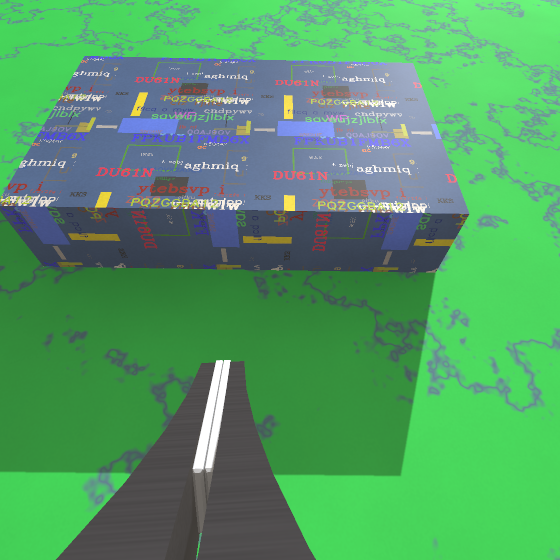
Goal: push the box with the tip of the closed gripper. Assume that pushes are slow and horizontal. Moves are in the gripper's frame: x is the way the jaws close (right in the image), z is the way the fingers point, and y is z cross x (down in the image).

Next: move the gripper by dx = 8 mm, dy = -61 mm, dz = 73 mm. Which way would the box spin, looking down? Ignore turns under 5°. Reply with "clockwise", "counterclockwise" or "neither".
neither
